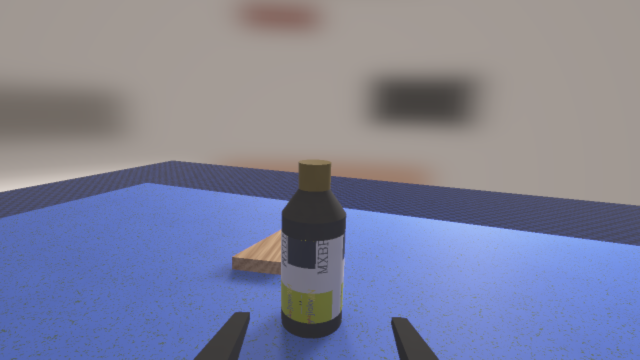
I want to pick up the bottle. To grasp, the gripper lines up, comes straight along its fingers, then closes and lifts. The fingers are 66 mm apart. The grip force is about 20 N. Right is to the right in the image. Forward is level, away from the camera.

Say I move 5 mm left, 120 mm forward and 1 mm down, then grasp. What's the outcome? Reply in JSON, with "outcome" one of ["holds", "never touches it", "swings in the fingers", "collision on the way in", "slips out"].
{"outcome": "slips out"}
